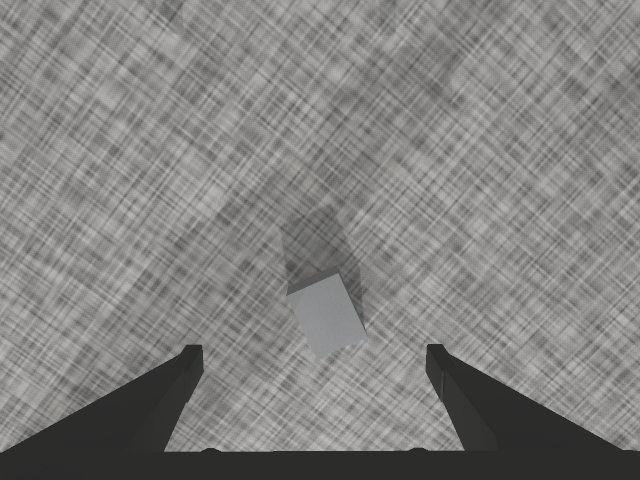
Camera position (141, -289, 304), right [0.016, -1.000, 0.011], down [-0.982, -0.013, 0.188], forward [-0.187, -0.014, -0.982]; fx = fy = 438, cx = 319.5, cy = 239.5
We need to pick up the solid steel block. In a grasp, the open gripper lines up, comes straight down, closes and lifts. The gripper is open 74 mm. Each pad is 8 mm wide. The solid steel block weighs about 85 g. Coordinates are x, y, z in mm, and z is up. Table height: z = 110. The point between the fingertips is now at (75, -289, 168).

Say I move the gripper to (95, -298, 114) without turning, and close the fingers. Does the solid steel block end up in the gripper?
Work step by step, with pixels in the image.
Open fingertips: (251, 262) and (417, 262)
Their height above the table: 4 mm
Way in: clear.
The fingers overlap it by 10 mm from their tips.
They meet a corner or a slope.
That's too steep for friction to hold.
Answer: No.
